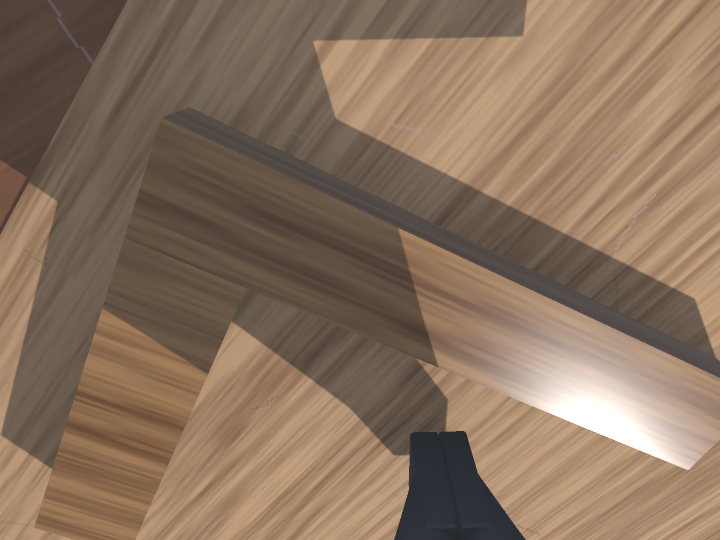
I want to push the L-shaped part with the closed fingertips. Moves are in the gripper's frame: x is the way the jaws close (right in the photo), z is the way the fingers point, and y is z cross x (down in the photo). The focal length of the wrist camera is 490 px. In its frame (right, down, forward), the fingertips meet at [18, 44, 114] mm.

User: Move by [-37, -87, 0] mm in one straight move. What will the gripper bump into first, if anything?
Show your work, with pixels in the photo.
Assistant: Path of the gripper's tip: [436, 458] to [227, 53]
Height above the table: 5 mm to 5 mm
After 28 mm, a finger hits the L-shaped part at [432, 362].
Answer: The L-shaped part

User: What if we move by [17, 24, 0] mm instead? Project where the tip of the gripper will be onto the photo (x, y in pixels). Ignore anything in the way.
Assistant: [499, 527]
